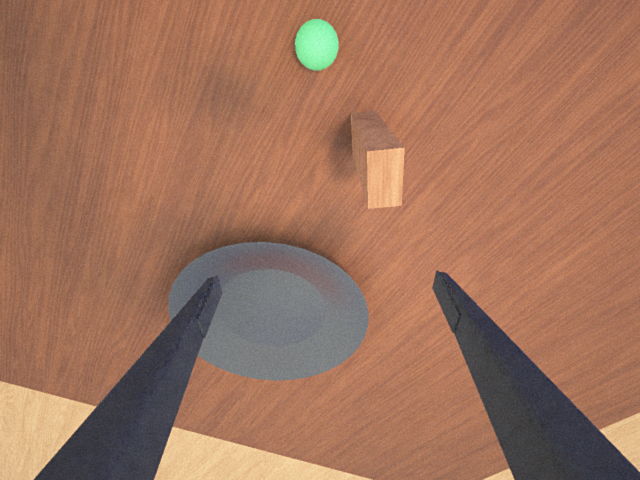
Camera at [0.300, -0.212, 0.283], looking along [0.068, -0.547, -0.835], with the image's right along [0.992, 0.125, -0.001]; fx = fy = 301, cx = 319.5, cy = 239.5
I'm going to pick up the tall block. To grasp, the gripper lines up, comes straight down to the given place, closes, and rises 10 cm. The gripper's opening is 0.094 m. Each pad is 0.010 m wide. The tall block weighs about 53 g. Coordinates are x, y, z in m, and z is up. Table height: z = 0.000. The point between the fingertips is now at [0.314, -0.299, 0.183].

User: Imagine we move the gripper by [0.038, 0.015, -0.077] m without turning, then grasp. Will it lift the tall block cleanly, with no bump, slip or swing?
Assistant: Yes
